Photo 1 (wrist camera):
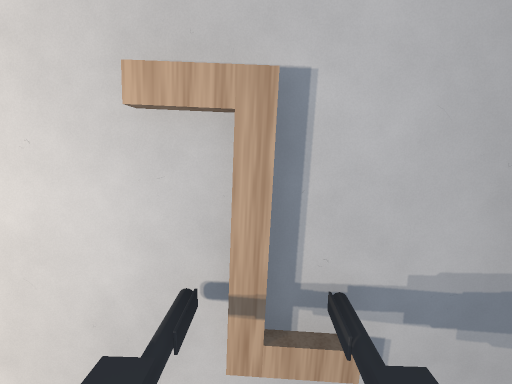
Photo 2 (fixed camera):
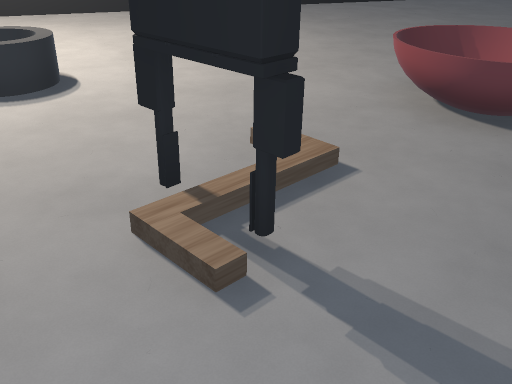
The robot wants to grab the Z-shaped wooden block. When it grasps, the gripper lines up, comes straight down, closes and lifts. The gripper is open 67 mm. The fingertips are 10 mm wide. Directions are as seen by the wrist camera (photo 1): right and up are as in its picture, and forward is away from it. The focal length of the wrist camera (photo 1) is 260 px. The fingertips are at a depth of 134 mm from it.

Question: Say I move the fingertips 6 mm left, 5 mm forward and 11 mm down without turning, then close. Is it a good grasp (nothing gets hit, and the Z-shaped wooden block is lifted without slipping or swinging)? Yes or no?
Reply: Yes
